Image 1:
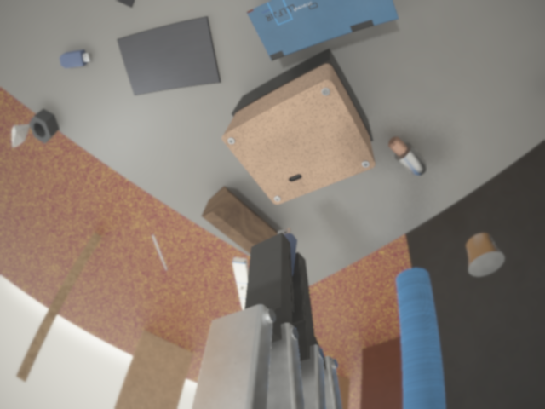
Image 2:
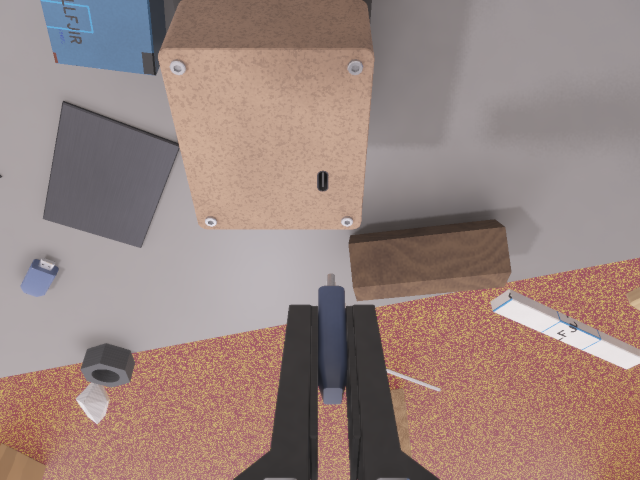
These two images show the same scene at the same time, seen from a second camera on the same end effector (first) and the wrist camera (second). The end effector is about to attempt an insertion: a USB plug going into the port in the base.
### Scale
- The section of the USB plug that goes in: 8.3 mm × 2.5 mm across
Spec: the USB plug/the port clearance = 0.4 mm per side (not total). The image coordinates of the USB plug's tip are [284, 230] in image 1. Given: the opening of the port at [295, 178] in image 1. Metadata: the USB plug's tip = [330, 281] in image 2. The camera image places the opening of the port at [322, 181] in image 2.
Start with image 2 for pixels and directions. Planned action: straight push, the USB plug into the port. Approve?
No. Move the USB plug 2 mm left and 3 mm toward the camera. Then guide it straight in.
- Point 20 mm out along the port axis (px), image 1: [291, 198]
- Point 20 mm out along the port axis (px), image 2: [323, 221]
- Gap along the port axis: 42 mm
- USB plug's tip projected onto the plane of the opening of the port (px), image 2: [329, 188]
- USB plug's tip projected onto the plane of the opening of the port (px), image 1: [292, 182]

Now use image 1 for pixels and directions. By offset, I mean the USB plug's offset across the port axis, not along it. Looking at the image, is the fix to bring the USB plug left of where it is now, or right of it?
The fix is to bring it right.

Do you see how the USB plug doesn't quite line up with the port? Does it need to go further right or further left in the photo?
It needs to go further right.
